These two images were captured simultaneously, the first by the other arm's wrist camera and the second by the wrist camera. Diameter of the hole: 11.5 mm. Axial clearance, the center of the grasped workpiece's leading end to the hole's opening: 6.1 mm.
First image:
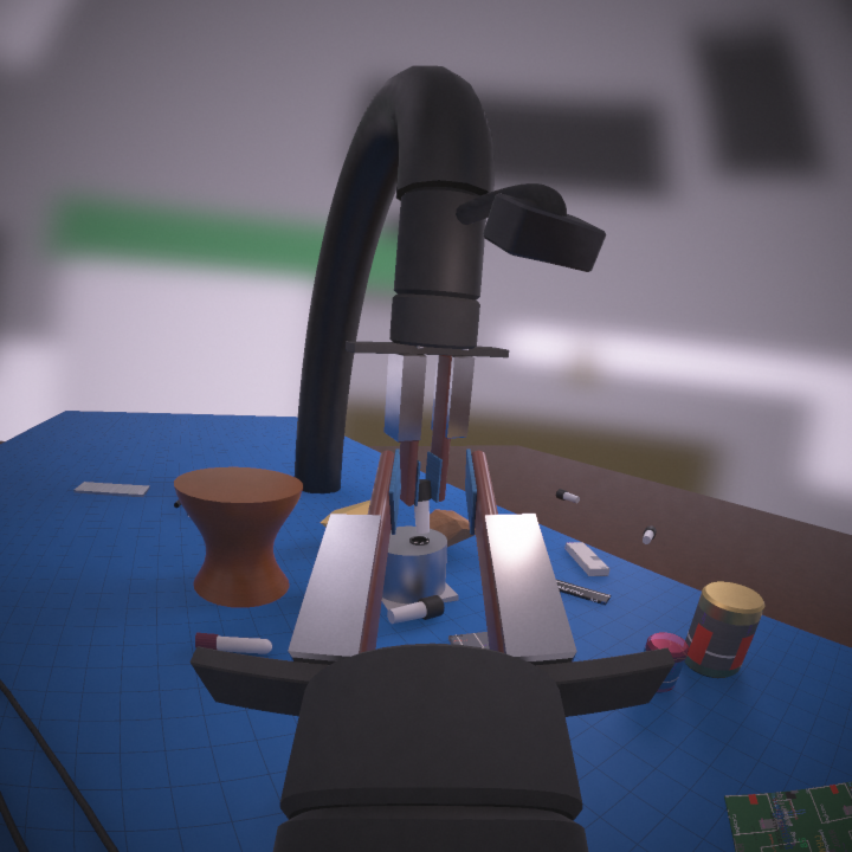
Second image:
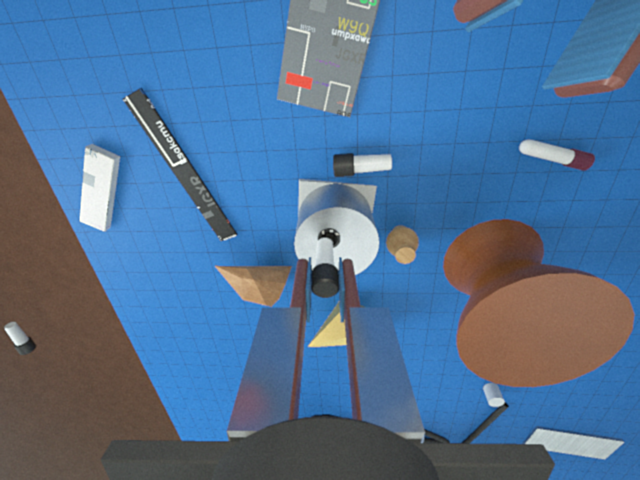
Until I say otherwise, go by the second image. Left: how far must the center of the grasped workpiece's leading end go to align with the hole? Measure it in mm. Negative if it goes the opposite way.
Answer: -2.8

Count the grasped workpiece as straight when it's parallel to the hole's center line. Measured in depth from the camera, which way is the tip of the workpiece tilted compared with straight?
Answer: Toward the camera

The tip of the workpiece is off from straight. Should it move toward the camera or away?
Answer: away
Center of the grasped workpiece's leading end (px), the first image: [423, 531]
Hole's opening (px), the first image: [419, 539]
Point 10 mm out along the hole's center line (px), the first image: [419, 527]
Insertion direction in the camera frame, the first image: [-0.02, 0.99, 0.15]
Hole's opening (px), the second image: [329, 239]
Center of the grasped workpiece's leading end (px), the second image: [324, 244]
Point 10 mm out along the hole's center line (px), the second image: [329, 247]
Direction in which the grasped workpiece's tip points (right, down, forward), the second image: [0.00, -0.64, 0.77]
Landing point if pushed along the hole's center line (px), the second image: [324, 239]
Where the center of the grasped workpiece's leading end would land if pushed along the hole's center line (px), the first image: [422, 539]

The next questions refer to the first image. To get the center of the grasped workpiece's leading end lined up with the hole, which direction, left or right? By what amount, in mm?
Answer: Left, 2.5 mm

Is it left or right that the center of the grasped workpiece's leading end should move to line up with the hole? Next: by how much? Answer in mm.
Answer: Left, 2.5 mm
